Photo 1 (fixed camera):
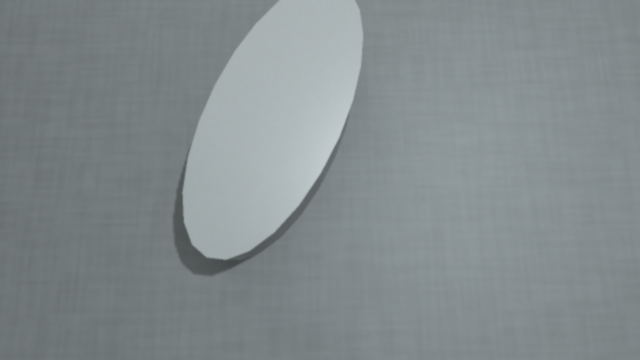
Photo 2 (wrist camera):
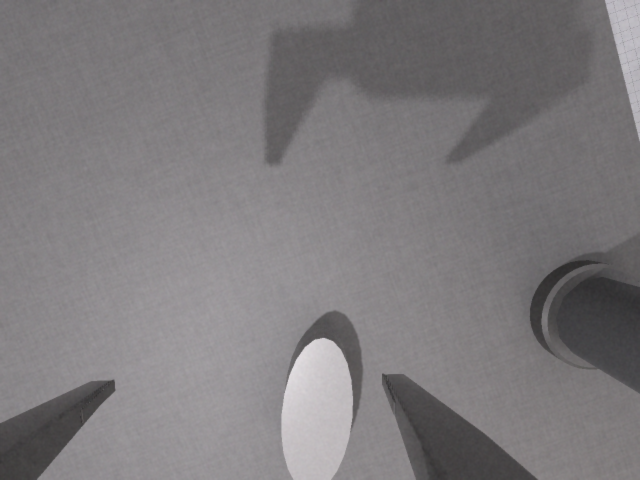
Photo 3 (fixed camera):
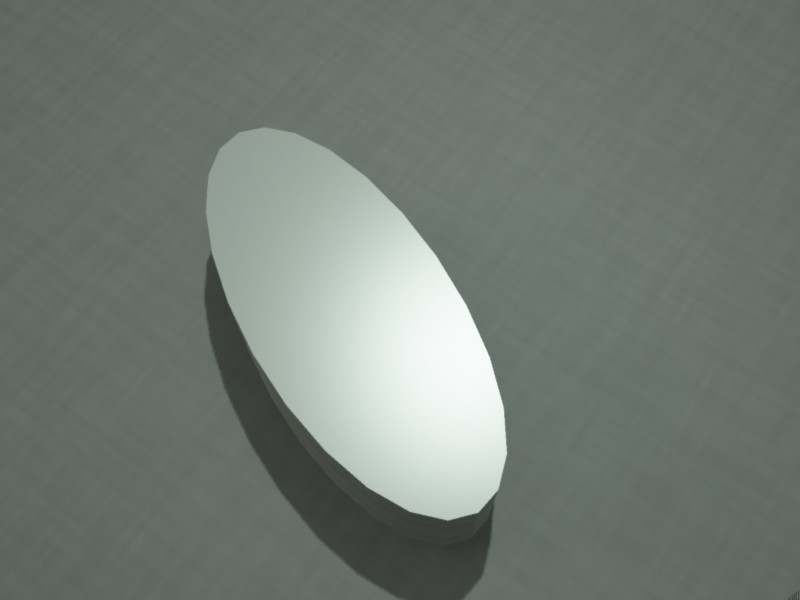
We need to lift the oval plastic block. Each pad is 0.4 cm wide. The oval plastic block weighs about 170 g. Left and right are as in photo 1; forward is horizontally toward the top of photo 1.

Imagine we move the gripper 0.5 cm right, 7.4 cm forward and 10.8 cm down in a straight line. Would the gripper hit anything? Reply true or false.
false
